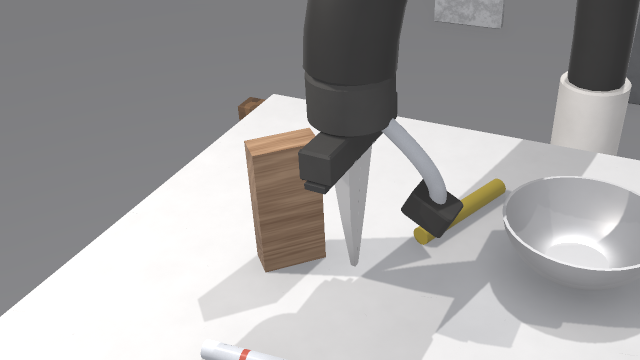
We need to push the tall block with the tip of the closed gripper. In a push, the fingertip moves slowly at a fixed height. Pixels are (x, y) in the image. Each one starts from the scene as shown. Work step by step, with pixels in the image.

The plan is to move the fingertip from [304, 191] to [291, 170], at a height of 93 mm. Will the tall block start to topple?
Center of mass: [286, 201]
The push is 93 mm up, and the edge of the base is 16 mm past the center of mass.
Tipping takes table friction over about 0.2, and most tables have more.
Answer: Yes

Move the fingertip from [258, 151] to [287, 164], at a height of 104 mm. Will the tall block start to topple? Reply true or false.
Center of mass: [286, 201]
The push is 104 mm up, and the edge of the base is 17 mm past the center of mass.
Tipping takes table friction over about 0.2, and most tables have more.
Answer: true
